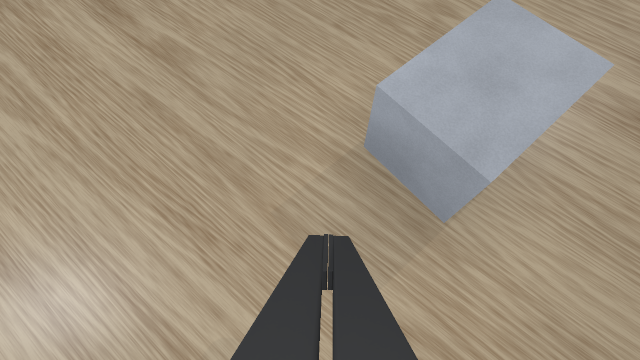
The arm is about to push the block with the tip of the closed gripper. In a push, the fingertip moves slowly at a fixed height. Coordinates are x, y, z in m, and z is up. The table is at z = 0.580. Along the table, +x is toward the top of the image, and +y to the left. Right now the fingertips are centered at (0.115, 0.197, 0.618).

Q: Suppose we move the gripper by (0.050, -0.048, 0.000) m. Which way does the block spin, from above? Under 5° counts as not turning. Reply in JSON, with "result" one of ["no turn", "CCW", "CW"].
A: {"result": "no turn"}

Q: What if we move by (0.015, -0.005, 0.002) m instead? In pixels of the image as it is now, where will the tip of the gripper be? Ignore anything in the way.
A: (342, 200)

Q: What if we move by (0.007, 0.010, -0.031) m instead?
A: (305, 243)

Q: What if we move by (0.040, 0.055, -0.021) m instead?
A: (208, 167)
